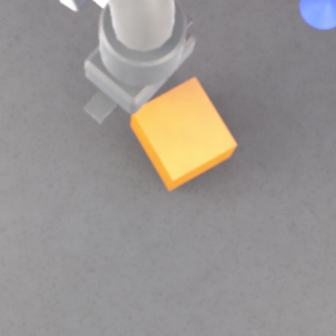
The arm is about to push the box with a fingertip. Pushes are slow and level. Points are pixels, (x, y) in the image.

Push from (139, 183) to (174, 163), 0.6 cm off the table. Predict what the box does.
It slides, and turns counterclockwise by about 20° (seen from above).
